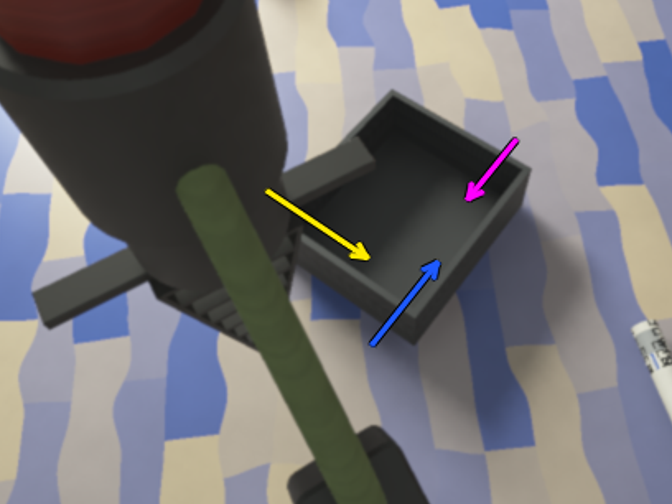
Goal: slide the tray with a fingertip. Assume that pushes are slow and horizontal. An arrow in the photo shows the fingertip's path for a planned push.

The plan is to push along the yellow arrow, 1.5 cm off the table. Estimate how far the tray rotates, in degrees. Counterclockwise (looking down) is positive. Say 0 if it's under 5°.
29
